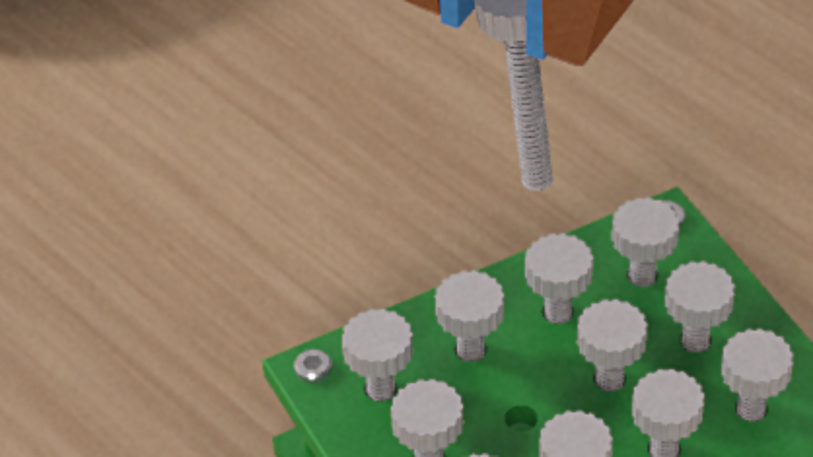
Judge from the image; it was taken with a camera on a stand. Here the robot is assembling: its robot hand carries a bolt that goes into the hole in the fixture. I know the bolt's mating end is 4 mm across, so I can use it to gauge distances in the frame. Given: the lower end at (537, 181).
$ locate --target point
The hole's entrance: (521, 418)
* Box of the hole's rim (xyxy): [504, 405, 537, 431]
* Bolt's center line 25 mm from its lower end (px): (518, 24)
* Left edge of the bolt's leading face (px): (522, 182)
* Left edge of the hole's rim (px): (504, 418)
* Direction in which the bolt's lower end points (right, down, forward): [0.07, 0.71, 0.70]
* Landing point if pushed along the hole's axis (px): (535, 403)
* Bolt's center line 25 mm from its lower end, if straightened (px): (539, 31)
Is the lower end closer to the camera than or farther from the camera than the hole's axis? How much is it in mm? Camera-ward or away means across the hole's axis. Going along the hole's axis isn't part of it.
Farther, 3 mm
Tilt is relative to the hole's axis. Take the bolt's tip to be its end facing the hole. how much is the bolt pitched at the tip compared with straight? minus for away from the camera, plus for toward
+3.2°
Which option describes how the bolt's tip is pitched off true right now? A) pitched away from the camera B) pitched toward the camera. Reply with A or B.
B
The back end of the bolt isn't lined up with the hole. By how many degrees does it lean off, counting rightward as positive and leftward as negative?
-5.6°
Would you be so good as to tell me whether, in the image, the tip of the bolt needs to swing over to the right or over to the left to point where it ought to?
It needs to swing 5.6° over to the left.
